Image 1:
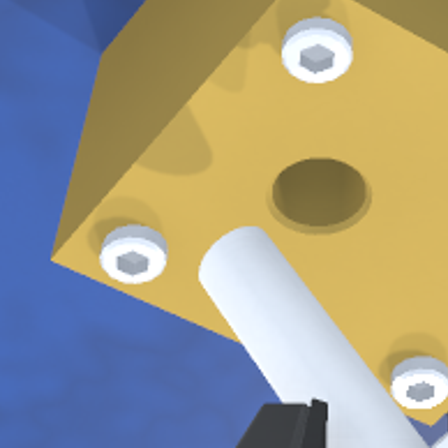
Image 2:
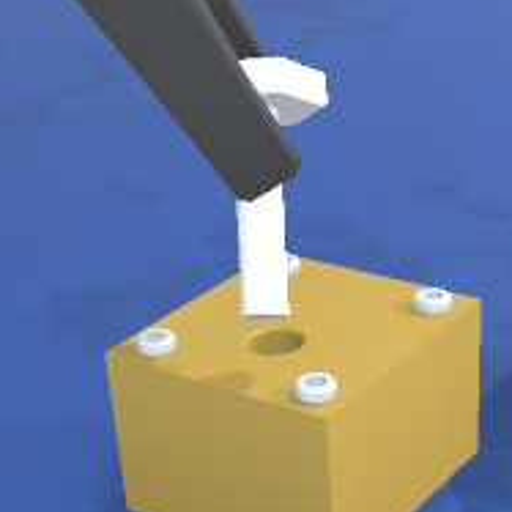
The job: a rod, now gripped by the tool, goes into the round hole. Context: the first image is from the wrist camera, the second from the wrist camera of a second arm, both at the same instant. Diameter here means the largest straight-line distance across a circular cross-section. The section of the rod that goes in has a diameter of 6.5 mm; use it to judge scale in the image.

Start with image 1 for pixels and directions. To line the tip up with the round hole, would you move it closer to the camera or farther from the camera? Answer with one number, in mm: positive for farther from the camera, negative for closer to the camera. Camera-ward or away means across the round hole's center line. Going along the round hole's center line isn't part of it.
0.2
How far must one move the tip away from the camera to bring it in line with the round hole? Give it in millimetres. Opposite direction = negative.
0.2
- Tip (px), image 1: (234, 258)
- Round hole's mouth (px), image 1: (319, 197)
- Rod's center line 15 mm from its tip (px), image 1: (326, 385)
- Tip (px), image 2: (265, 316)
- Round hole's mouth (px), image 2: (274, 340)
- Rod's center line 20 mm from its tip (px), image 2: (258, 175)
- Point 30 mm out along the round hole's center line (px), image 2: (261, 145)
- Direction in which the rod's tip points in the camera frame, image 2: [0.05, 1.00, -0.01]
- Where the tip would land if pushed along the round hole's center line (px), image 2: (269, 362)
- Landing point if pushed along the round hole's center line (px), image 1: (241, 192)
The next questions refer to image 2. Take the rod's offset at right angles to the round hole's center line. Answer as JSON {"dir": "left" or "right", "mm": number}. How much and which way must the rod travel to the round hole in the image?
{"dir": "right", "mm": 1.0}
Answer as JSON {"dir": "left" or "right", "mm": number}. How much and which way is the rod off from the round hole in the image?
{"dir": "left", "mm": 1.0}
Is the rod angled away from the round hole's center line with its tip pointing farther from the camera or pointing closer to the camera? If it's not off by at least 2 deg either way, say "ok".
Closer
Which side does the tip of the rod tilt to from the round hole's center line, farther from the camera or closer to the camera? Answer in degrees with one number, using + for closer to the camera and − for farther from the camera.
32
